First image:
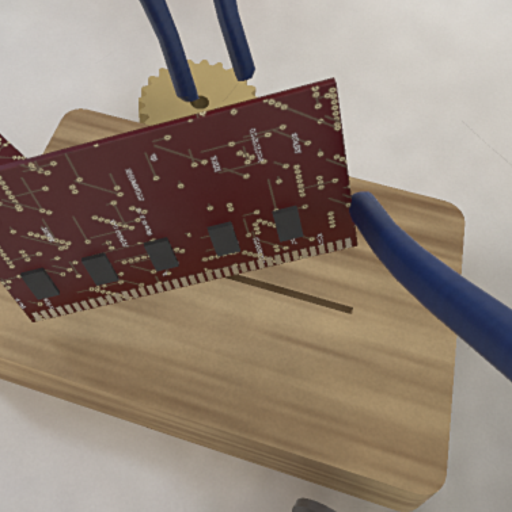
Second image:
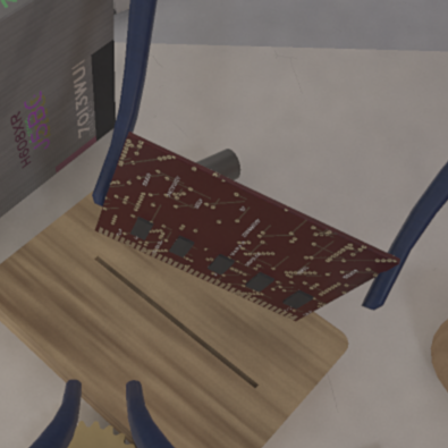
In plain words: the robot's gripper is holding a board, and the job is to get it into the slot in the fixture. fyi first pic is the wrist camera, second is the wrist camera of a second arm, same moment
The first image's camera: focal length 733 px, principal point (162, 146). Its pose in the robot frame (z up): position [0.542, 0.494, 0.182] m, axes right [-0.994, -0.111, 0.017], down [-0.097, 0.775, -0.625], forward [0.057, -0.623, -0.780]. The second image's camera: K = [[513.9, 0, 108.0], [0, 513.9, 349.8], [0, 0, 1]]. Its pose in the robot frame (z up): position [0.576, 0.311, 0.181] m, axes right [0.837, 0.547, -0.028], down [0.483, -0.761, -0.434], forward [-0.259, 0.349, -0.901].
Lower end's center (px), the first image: (190, 282)
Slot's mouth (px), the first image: (200, 267)
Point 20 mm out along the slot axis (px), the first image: (205, 225)
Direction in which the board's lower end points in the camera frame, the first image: [0.26, 0.66, 0.70]
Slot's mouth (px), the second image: (171, 317)
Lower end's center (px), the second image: (197, 275)
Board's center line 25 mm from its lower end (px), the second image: (226, 243)
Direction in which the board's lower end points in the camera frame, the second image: [-0.19, 0.24, 0.95]
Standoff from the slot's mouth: 14 mm
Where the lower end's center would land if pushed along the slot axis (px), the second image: (192, 296)
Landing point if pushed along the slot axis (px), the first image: (187, 309)

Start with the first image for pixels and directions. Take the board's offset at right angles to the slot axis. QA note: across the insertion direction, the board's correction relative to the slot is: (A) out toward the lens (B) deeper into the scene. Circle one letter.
B

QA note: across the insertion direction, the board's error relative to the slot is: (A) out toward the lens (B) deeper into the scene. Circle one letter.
A

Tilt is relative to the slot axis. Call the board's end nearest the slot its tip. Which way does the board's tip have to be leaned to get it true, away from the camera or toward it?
Away

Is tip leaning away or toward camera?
toward

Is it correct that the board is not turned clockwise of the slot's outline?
Yes

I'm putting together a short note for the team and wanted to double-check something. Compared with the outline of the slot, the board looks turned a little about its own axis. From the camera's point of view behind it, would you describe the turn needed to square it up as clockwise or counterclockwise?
Clockwise

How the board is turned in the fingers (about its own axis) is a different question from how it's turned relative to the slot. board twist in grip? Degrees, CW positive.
-6°

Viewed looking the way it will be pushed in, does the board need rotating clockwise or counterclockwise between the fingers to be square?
clockwise
